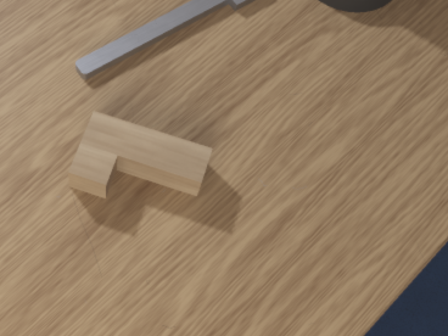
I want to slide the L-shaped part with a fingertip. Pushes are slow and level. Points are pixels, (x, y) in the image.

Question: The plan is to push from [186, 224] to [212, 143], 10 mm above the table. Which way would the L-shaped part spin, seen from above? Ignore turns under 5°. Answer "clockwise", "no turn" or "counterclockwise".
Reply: counterclockwise

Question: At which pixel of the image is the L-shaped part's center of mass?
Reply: [134, 157]

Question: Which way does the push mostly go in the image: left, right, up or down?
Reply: up
